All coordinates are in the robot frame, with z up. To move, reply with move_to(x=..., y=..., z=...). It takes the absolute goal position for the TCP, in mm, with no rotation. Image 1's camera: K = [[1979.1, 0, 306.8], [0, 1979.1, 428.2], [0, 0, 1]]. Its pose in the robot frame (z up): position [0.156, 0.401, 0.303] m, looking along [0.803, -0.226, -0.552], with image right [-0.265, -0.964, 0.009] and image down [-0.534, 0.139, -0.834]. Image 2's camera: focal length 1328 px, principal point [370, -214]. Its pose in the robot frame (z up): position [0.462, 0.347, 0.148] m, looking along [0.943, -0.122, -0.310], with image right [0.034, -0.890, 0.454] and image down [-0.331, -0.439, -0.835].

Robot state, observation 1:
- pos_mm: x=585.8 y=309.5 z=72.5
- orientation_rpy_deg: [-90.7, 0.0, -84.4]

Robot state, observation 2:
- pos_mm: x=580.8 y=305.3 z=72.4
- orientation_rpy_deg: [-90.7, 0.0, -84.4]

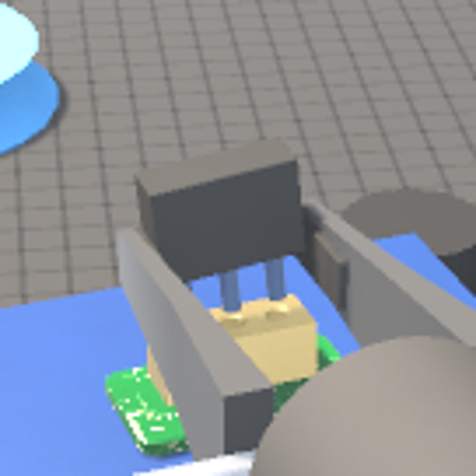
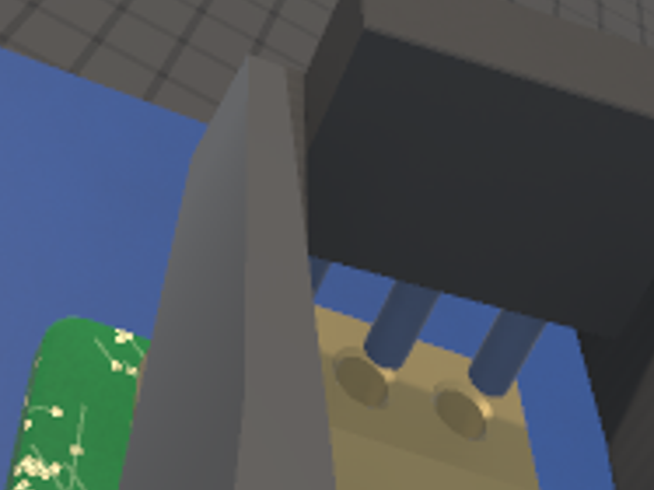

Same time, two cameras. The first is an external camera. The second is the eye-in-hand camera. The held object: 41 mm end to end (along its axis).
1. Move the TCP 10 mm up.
move_to(x=580.8, y=305.3, z=82.4)

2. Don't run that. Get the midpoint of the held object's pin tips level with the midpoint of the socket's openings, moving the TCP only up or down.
move_to(x=580.8, y=305.3, z=68.5)

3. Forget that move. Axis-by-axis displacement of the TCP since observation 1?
x=-5.0 y=-4.2 z=-0.1

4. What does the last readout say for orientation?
[-90.7, 0.0, -84.4]
